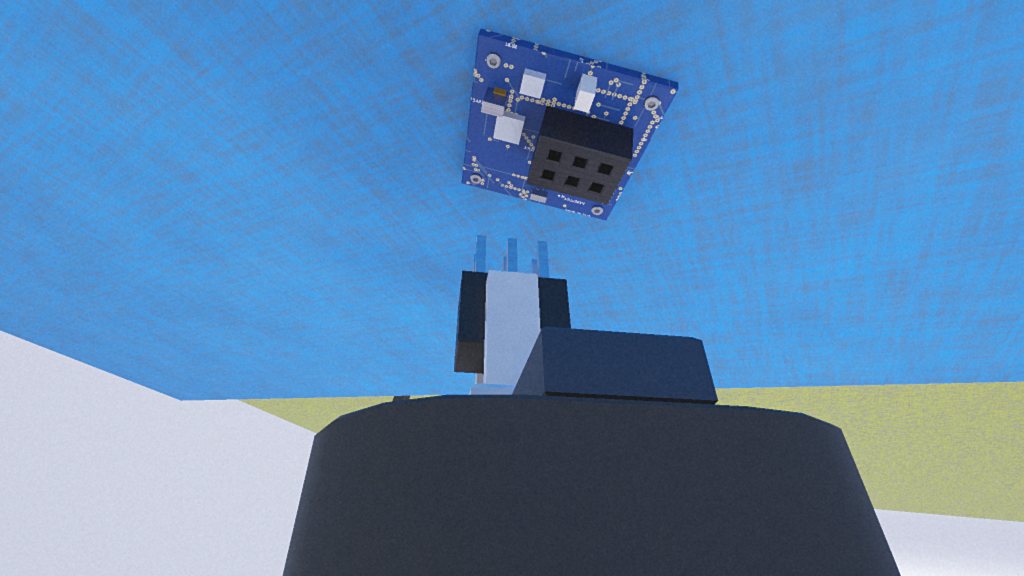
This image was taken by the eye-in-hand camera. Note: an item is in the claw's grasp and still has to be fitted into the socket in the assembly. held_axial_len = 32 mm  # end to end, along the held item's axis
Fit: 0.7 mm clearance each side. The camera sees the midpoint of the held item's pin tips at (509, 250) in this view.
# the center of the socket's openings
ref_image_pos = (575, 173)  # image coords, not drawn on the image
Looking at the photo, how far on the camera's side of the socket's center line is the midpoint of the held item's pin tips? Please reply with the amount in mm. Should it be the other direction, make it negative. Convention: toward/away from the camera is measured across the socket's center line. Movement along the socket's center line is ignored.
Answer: +1

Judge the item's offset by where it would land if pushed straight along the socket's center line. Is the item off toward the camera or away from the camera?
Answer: toward the camera

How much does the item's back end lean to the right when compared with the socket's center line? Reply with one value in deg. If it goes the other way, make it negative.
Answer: +11

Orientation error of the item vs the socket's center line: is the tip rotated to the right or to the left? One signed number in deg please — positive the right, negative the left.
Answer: -11

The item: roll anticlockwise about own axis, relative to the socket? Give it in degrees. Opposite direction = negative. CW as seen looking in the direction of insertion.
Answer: +1

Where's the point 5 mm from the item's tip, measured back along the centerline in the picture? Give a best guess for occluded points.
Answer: (509, 265)

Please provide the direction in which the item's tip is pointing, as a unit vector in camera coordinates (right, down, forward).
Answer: [0.00, -0.84, 0.55]

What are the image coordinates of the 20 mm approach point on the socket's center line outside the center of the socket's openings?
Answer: (568, 221)

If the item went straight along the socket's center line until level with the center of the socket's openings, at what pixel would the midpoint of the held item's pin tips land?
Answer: (529, 161)

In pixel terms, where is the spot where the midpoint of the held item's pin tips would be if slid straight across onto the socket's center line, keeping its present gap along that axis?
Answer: (562, 263)

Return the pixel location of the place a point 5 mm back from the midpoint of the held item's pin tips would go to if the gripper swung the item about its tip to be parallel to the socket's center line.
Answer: (505, 265)

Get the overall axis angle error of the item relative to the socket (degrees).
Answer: 11 degrees
